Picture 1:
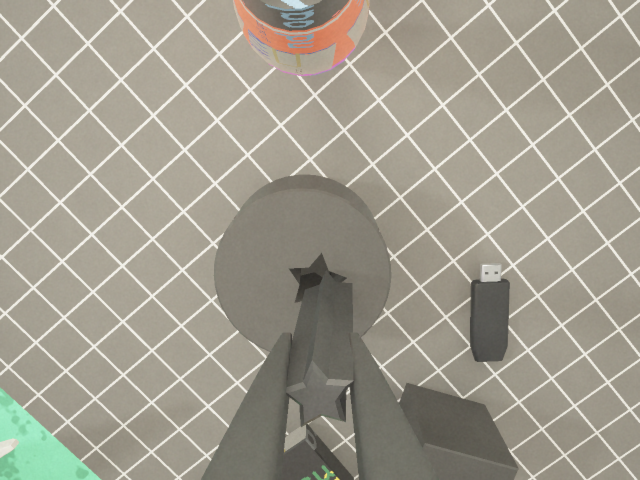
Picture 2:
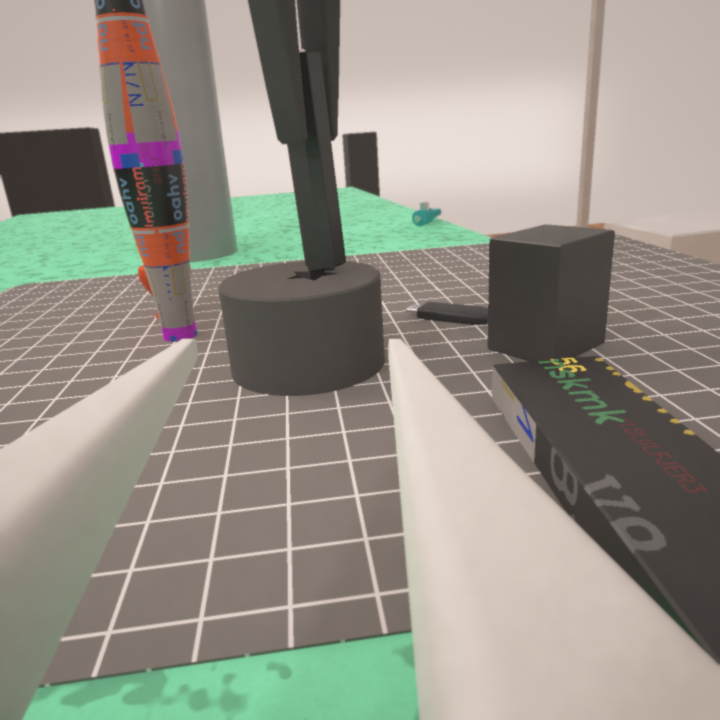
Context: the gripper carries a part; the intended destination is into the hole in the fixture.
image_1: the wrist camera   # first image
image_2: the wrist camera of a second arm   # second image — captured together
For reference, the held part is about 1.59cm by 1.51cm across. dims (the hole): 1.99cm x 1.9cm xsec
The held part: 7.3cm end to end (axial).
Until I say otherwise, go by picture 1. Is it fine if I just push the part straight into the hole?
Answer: No. Tilt the part's tail end 3 degrees to the right, pivoting on its tip. Twist it 19 degrees clockwise, as seen from its tail end. Shift the part 0.4 cm to the left and 0.3 cm toward the viewer. Then push it straight in.
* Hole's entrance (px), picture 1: (316, 282)
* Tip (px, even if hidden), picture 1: (329, 293)
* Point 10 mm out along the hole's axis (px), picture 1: (316, 292)
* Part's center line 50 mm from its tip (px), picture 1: (323, 354)
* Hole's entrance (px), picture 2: (311, 274)
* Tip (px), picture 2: (324, 267)
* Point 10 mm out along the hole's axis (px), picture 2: (308, 247)
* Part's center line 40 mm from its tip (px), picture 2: (309, 155)
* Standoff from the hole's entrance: 0.2 cm
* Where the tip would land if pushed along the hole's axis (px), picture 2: (325, 272)
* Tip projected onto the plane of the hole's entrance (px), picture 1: (329, 291)
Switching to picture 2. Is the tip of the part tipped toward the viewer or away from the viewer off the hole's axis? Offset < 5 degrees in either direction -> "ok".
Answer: ok
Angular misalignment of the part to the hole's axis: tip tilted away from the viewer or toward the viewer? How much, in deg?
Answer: Away, 1 degree
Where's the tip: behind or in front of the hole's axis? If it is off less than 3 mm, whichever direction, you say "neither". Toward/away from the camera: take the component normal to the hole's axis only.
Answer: neither
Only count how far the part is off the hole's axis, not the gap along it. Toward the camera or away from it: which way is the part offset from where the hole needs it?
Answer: Away
